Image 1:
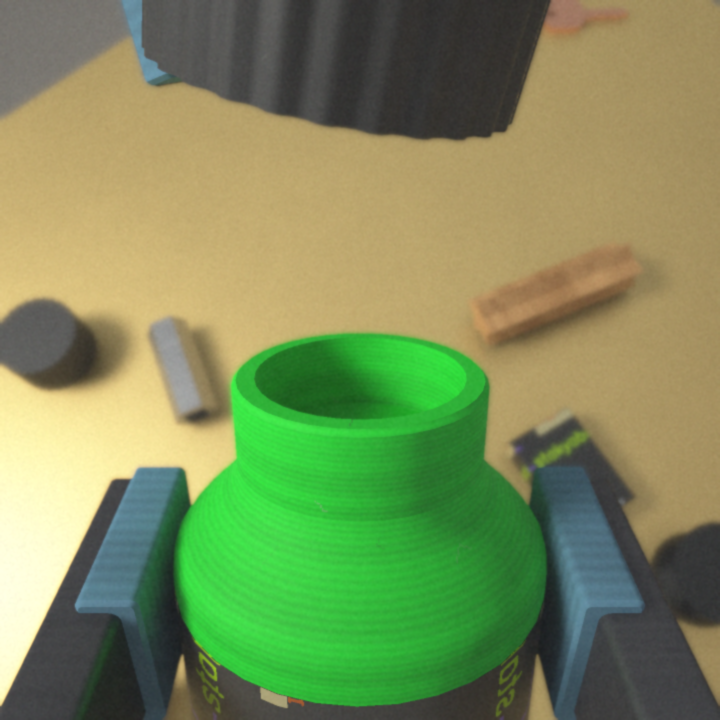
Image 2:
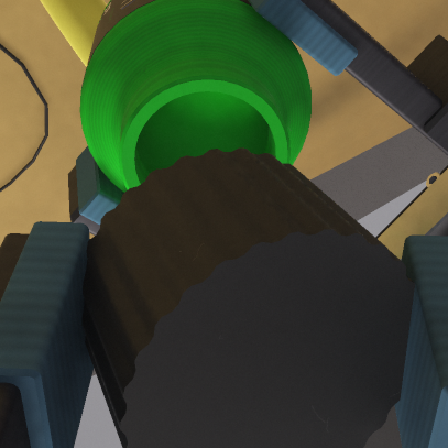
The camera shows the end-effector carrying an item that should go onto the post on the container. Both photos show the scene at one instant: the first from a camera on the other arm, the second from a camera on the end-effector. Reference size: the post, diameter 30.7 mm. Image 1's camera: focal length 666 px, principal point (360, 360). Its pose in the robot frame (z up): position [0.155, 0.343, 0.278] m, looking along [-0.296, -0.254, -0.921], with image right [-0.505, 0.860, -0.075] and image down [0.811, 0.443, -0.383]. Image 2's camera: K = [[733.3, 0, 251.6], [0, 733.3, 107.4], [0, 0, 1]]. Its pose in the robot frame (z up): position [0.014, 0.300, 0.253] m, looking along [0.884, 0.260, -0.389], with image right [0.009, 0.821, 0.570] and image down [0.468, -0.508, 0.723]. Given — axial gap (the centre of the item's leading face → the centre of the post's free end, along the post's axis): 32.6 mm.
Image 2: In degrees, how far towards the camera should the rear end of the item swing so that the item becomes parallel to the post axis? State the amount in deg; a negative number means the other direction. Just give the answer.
+2
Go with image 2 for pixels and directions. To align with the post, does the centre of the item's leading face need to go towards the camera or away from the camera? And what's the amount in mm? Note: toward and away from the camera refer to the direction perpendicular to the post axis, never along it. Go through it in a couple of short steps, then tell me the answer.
Image 2: leading end at (210, 273), post at (206, 158)
Image 1: leading end at (334, 77), post at (360, 372)
Let g be the gap along the axis, d the offset away from image 2's camera, and s the offset to the right in image 2
s ≈ -1.9 mm
In image 2 it looks 15.7 mm out along the axis: 0.43 g + 0.9 d + 0.02 s = 15.7
In image 1 it looks 30.0 mm out along the axis: 0.92 g - 0.28 d - 0.26 s = 30.0
Solving: g = 32.6 mm, d = 1.9 mm
Answer: towards, 1.9 mm
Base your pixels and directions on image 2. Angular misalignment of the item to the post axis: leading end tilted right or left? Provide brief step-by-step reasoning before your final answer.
Leading end at (210, 273)
20 mm back along its center line: (274, 364)
If it were straight, that would be at (224, 374)
The difference has a component of 51.0 px right
At about 8.84 px/mm, that's 51.0 / 8.84 = 5.8 mm
Its rear end leans asin(5.8 / 20) = 17° that way, so its leading end points left
Answer: left
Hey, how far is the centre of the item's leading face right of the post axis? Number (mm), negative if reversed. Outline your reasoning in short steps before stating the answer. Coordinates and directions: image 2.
Leading end at (210, 273), post at (206, 158)
Gap along the axis ≈ 32.6 mm
Pushed straight on, it lands at (197, 169)
Its miss has a component of 10.7 px left
Scale that way ≈ 5.63 px/mm
Offset = 10.7 / 5.63 = 1.9 mm
Answer: -1.9
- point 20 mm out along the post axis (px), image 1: (360, 202)
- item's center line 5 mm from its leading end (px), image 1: (342, 23)
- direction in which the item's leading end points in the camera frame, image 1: [-0.19, 0.81, 0.55]
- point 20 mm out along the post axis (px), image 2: (215, 213)
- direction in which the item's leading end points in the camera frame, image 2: [-0.41, -0.33, 0.85]
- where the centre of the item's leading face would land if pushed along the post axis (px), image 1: (337, 373)
